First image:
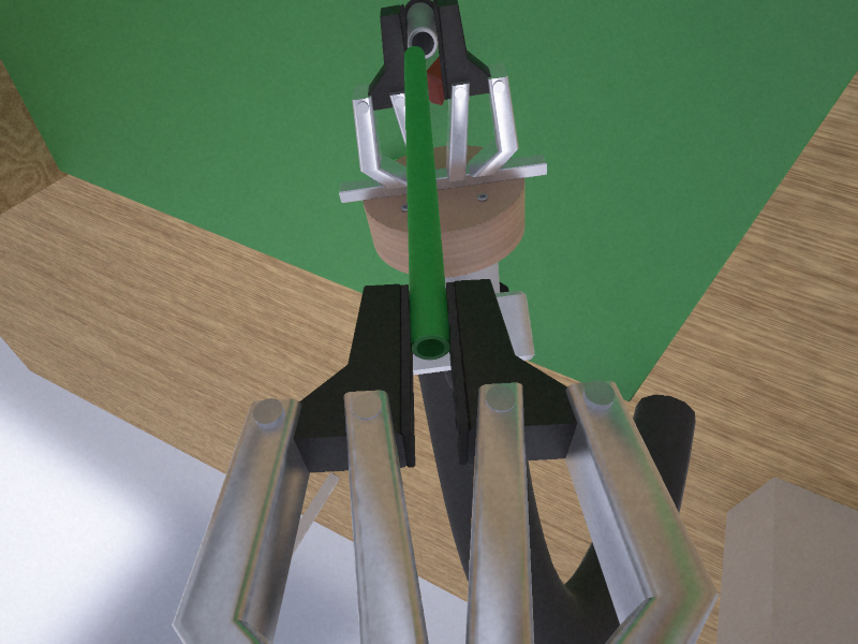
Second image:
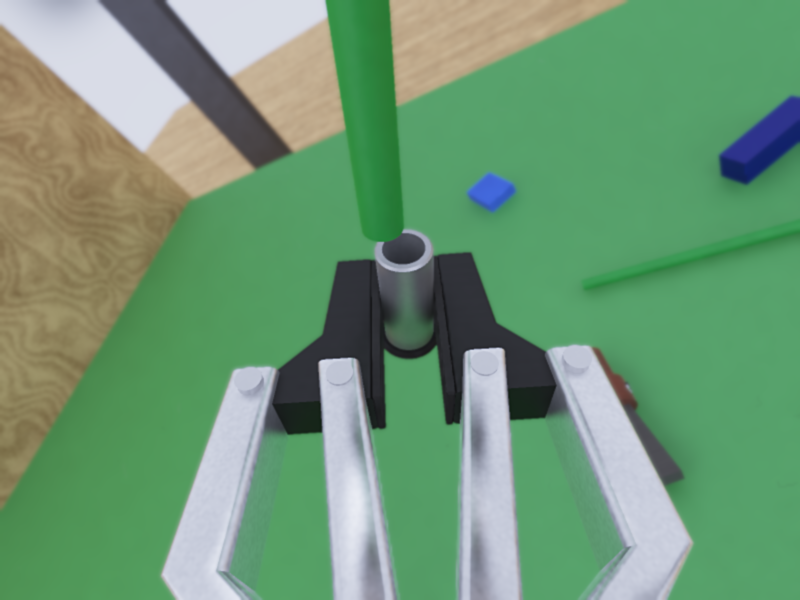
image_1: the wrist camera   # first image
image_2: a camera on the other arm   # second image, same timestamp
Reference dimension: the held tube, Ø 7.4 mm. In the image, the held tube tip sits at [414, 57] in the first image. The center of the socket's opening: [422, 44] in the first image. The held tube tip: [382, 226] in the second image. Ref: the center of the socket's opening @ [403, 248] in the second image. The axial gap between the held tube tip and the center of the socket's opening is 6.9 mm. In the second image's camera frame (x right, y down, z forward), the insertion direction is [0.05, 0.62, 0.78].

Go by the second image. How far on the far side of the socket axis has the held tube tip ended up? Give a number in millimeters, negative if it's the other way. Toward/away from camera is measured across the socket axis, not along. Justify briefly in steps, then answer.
The second image: leading end at [382, 226], socket at [403, 248]
The first image: leading end at [414, 57], socket at [422, 44]
Let g be the gap along the axis, d the offset away from the second image's camera, and s the offset to the right in the second image
s ≈ -3.3 mm
In the second image it looks 3.9 mm out along the axis: 0.7 g + 0.72 d + 0.02 s = 3.9
In the first image it looks 3.8 mm out along the axis: 0.34 g - 0.94 d - 0.07 s = 3.8
Solving: g = 7.0 mm, d = -1.3 mm
Answer: -1.3

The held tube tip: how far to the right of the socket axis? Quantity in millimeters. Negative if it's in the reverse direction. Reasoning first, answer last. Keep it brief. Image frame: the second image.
Leading end at [382, 226], socket at [403, 248]
Gap along the axis ≈ 6.9 mm
Pushed straight in, it lands at [385, 254]
Its miss has a component of 18.4 px to the left
Scale that way ≈ 5.51 px/mm
Offset = 18.4 / 5.51 = 3.3 mm
Answer: -3.3
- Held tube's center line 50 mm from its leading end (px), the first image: [418, 128]
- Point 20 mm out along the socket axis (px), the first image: [424, 67]
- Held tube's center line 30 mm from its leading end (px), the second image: [362, 44]
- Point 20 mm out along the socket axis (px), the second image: [397, 154]
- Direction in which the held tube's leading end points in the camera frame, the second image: [0.05, 0.62, 0.78]
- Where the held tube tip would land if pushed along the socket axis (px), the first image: [414, 49]

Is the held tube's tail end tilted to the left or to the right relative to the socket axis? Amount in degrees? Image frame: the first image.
0°
